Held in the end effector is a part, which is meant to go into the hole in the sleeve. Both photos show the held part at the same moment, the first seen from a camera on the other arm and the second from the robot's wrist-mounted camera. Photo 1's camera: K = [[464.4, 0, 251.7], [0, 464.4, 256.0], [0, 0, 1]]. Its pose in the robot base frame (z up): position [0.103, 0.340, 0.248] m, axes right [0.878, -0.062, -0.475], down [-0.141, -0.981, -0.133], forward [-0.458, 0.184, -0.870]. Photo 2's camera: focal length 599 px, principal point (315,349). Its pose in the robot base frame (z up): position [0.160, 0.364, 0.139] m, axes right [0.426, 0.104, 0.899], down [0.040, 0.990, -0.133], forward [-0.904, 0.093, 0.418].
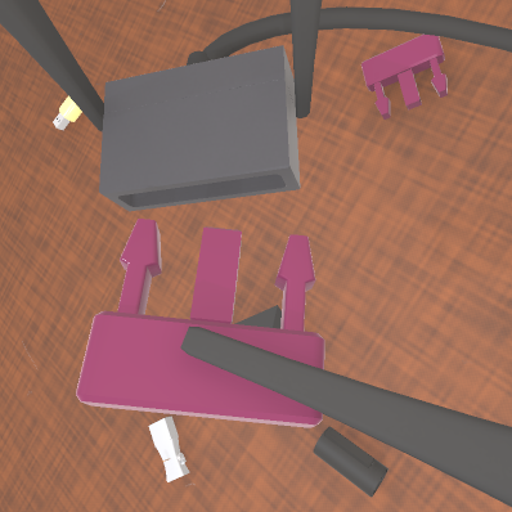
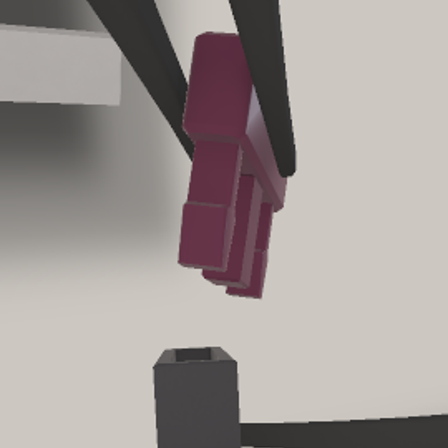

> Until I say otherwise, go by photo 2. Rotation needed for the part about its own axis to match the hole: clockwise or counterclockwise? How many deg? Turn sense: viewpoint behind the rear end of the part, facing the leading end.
Counterclockwise, 18°
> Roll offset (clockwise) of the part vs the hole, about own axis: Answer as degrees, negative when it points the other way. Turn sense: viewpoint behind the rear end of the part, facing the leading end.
18
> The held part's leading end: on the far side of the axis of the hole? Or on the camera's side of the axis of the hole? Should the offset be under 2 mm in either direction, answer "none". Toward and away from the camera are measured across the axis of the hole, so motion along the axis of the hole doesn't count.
Camera's side
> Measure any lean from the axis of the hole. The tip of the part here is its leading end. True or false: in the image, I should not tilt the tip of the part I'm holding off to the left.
True
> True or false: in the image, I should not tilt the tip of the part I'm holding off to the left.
True
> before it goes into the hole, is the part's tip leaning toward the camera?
yes
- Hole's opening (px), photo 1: (200,192)
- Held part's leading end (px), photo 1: (223,235)
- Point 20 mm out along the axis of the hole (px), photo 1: (200,280)
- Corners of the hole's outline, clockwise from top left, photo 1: (115,196), (279,173), (287,187), (132,207)
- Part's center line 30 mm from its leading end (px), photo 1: (203,389)
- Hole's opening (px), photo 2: (193,353)
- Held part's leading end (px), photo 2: (225,283)
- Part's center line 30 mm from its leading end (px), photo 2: (249,119)
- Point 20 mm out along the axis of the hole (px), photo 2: (188,246)
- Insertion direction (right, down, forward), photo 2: [0.04, 1.00, 0.06]
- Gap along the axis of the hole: 12.5 mm
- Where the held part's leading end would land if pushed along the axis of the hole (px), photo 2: (229,354)
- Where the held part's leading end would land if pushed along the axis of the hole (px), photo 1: (222,176)
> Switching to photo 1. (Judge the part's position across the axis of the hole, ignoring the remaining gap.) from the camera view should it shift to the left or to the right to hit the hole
to the left
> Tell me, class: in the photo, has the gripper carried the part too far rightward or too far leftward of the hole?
It has carried it too far rightward.
